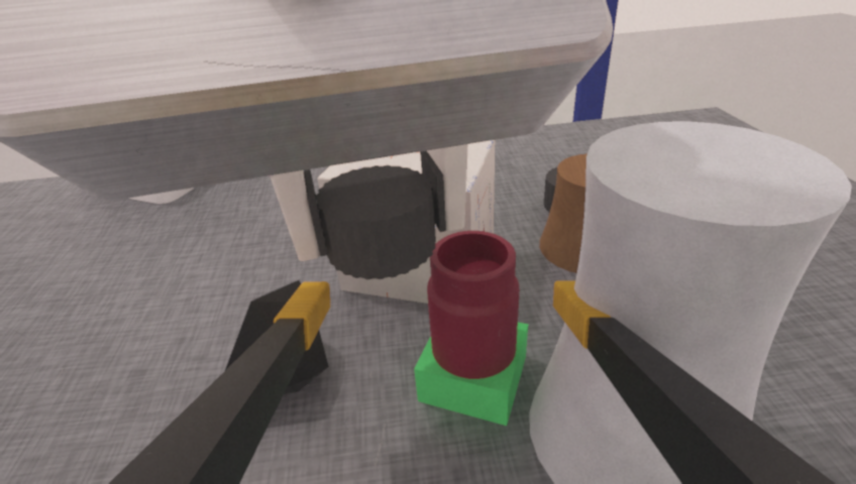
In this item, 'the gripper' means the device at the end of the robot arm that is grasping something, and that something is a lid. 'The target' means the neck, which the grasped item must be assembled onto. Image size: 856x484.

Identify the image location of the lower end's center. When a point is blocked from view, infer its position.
(381, 245)
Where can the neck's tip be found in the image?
(472, 252)
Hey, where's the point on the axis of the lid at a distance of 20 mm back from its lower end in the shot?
(374, 195)
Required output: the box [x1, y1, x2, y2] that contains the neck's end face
[431, 230, 514, 278]
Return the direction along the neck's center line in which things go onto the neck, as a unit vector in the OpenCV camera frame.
[0.06, 0.82, 0.56]
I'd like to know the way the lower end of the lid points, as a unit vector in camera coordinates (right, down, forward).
[0.06, 0.82, 0.56]
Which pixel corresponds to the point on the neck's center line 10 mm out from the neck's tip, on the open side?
(472, 230)
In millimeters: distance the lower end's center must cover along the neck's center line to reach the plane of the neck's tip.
11.1 mm
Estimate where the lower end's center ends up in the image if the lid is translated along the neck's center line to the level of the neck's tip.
(385, 270)
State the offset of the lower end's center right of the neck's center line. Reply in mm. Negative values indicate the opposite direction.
-32.5
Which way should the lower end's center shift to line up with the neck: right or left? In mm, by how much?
Right, 32.5 mm
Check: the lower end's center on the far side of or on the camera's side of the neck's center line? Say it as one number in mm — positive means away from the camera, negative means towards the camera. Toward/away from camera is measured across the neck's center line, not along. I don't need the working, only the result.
-6.9
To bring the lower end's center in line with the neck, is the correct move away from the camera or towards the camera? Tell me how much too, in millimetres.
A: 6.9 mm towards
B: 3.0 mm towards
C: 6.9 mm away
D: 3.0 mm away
C
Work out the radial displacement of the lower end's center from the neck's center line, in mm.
33.2 mm
